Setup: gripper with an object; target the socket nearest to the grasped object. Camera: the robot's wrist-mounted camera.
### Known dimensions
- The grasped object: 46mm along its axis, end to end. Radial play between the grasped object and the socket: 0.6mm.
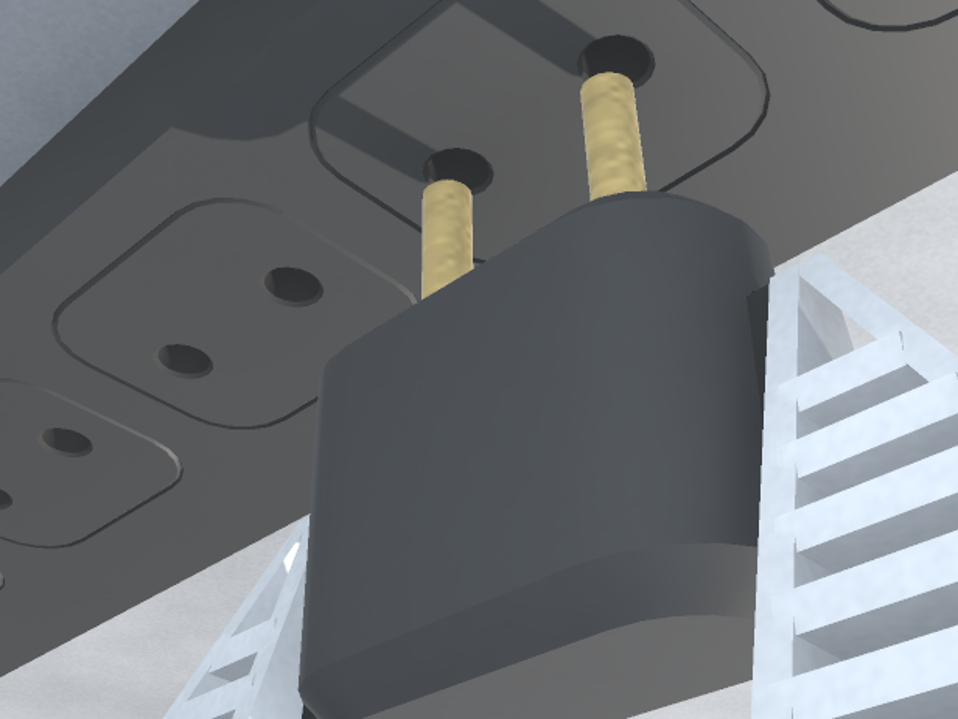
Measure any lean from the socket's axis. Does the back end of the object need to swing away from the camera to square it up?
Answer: No
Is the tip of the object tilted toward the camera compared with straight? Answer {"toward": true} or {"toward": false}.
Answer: {"toward": true}
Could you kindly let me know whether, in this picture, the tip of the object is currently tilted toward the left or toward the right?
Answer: The tip is tilted toward the left.
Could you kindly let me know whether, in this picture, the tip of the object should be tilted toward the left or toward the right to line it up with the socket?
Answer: The tip should be tilted toward the right.
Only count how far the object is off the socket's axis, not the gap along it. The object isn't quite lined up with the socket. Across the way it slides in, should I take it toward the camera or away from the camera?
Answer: toward
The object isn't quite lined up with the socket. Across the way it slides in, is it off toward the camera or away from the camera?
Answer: away
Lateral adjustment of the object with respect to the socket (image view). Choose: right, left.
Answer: Right
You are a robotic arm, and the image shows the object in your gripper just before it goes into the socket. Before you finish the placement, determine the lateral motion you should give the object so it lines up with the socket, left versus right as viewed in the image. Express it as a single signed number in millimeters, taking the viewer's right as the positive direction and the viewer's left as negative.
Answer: +1 mm
